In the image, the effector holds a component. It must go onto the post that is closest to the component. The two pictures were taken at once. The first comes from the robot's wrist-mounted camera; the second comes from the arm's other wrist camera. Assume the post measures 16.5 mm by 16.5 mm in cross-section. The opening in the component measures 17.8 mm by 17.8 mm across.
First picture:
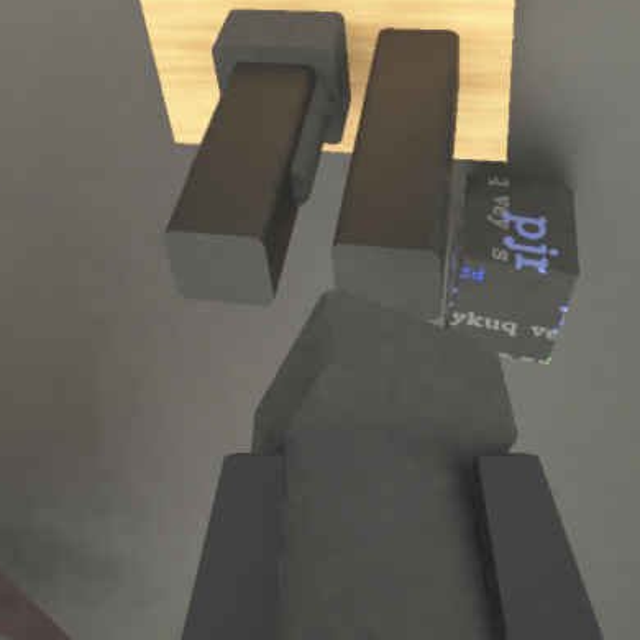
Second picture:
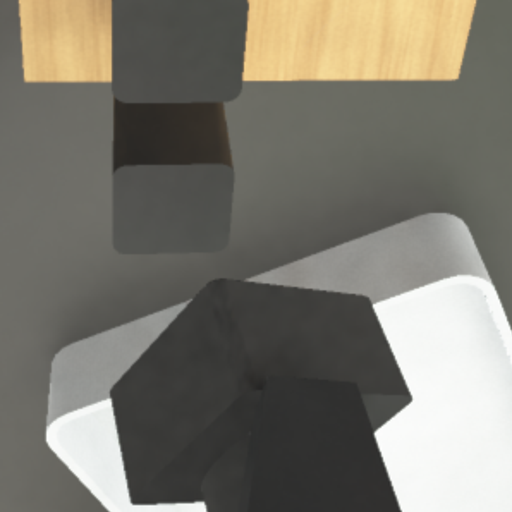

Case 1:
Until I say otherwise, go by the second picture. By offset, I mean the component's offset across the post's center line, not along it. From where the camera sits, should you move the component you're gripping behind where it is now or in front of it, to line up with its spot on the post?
In front
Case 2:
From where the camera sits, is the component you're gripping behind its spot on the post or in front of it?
Behind
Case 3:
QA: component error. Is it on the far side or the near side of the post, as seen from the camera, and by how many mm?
Far side, 2.0 mm
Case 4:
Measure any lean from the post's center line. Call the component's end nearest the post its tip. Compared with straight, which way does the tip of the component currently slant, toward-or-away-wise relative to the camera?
Toward the camera
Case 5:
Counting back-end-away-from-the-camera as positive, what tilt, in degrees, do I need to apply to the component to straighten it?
-12 degrees
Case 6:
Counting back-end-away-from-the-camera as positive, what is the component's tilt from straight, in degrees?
12 degrees
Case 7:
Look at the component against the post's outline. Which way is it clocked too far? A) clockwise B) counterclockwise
A
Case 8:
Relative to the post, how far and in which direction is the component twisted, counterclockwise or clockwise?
It's twisted 28° clockwise.
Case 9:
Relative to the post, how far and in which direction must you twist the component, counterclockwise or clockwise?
Twist it 28° counterclockwise.
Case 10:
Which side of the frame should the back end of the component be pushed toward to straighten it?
Left
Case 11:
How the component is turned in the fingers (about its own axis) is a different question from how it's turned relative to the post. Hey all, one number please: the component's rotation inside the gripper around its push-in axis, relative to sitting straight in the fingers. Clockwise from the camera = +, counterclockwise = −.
24°
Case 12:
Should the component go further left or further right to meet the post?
left
